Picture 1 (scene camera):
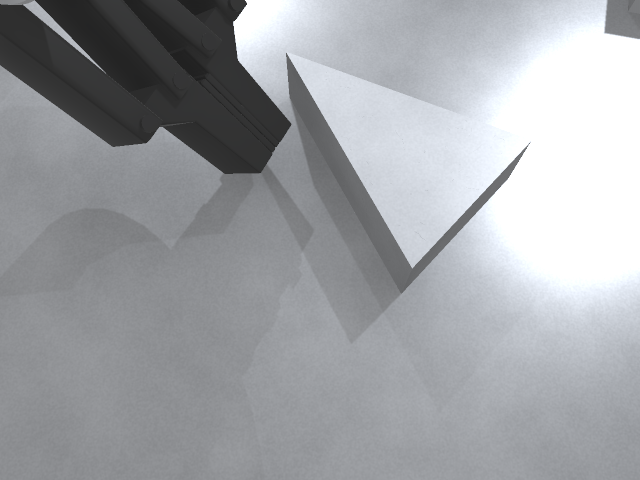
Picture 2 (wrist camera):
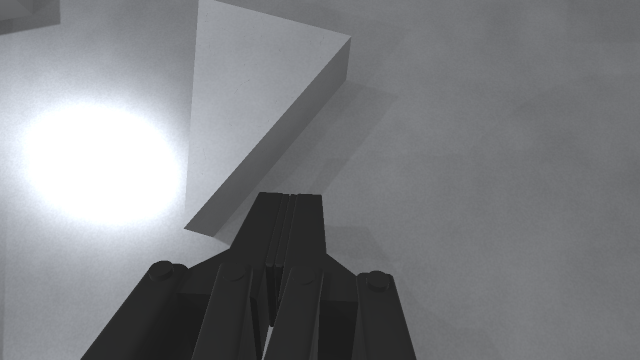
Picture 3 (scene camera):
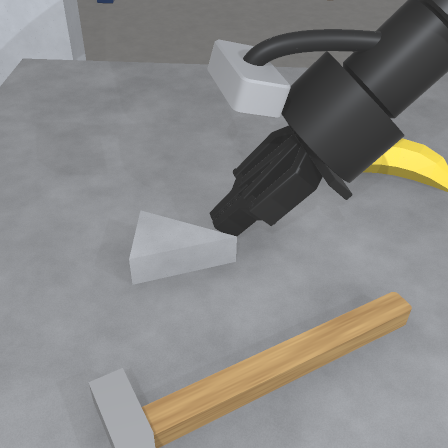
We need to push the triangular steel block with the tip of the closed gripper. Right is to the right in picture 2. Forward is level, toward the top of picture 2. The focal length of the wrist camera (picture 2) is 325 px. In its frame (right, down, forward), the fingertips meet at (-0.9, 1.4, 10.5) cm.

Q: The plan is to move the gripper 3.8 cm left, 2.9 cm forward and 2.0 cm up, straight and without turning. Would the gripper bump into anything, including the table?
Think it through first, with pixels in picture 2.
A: Path of the gripper's tip: (290, 221) to (155, 111)
Height above the table: 1.3 cm to 3.3 cm
After 1.0 cm, a finger hits the triangular steel block at (233, 172).
Answer: Yes.
